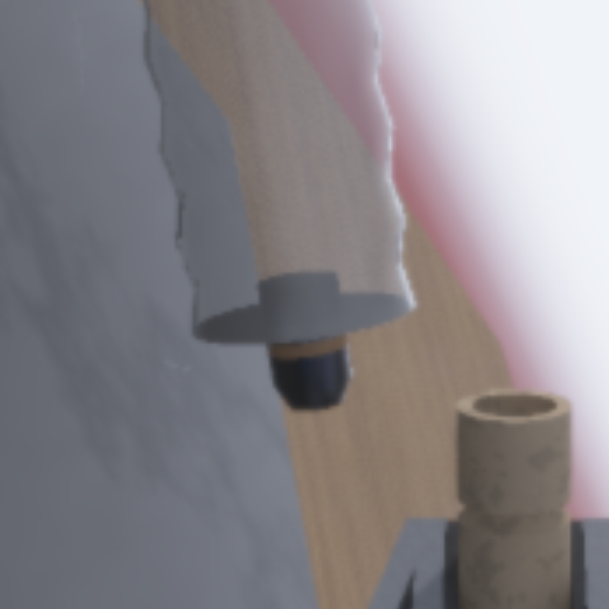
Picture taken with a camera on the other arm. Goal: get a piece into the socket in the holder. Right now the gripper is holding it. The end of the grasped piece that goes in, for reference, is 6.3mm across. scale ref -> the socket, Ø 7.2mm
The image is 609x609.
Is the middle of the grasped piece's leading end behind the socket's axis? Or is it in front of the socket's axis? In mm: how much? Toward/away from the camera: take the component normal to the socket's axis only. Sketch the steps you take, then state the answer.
Tip at (316, 404), socket at (514, 404)
Gap along the axis ≈ 1.8 mm
Pushed straight in, it lands at (317, 425)
Its miss has a component of 17.9 px toward the viewer
Scale that way ≈ 3.4 px/mm
Offset = 17.9 / 3.4 = 5.3 mm
Final answer: 5.3 mm in front
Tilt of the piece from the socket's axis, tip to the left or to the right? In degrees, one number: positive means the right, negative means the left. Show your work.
Tip at (316, 404)
20 mm back along its center line: (278, 147)
If it were straight, that would be at (304, 147)
The difference has a component of 27.0 px to the left
At about 13.32 px/mm, that's 27.0 / 13.32 = 2.0 mm
Its back end leans asin(2.0 / 20) = 6° that way, so its tip points to the right
Final answer: 6
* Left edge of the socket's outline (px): (471, 405)
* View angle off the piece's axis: 76 deg
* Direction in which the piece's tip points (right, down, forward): [0.10, 0.93, 0.36]
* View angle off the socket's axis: 74 deg
